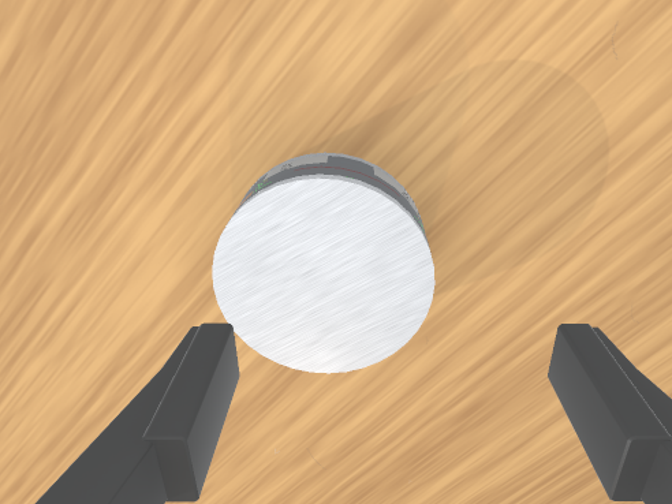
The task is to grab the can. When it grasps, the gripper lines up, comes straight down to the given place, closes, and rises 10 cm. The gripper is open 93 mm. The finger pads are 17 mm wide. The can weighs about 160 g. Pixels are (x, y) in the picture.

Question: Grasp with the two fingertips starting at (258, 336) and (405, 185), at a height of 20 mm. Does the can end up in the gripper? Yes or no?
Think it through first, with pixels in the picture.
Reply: Way in: clear.
The fingers overlap it by 15 mm from their tips.
Width at the pads: 84 mm
Once gripped, the pads press on it head-on.
Weight: about 160 g
Center of mass: (326, 264), 0 mm horizontally from the middle of where it's gripped
The pads can hold that.
Answer: Yes
